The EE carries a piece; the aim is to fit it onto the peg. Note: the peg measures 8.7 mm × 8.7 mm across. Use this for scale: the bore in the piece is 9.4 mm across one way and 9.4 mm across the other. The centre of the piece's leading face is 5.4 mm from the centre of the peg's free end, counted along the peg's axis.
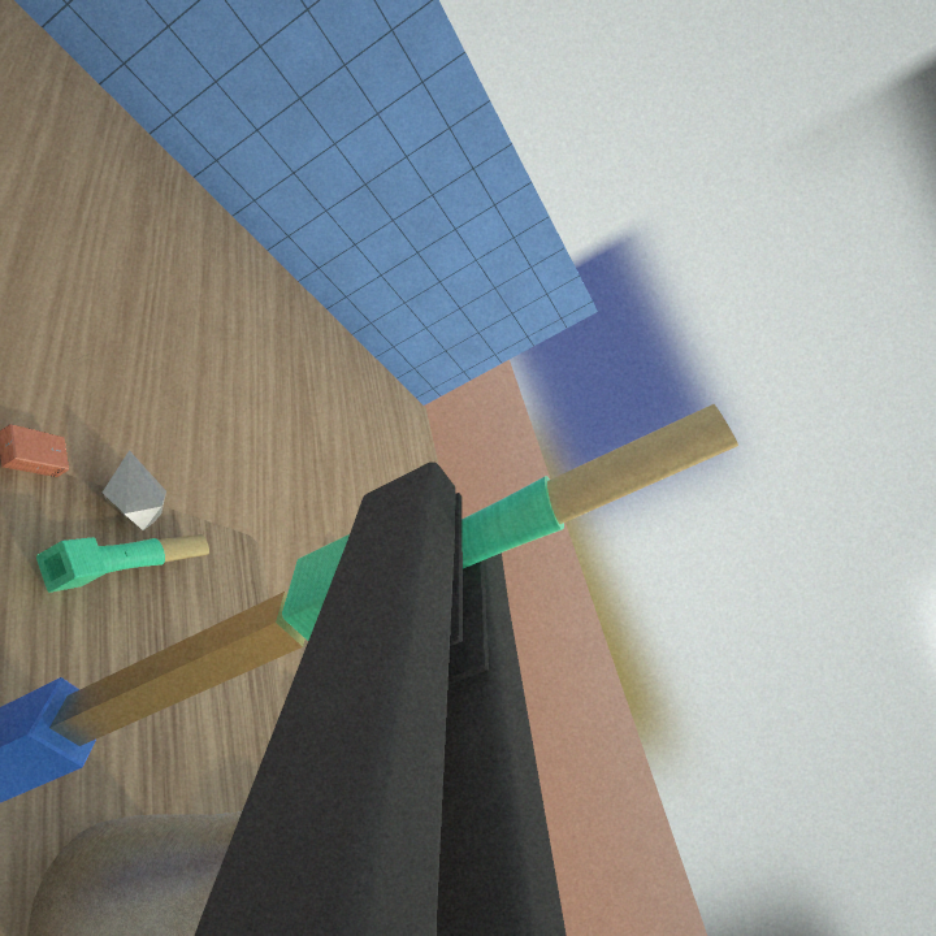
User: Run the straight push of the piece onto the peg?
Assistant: Yes. It's lined up and straight, so push it straight on.
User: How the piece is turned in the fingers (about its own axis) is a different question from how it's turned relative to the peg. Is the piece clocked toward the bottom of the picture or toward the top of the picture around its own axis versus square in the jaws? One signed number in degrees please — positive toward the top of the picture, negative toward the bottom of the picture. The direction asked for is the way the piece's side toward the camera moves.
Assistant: 0
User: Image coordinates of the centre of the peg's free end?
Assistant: (293, 618)
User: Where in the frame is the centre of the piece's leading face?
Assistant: (314, 610)
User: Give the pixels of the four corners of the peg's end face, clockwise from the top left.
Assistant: (284, 591), (310, 615), (303, 647), (275, 622)
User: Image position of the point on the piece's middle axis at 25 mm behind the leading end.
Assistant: (415, 564)
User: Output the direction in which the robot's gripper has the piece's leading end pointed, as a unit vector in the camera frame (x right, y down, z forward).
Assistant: [-0.86, 0.42, 0.28]
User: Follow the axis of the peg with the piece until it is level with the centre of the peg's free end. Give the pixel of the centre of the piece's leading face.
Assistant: (294, 619)
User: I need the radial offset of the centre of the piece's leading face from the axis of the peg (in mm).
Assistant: 0
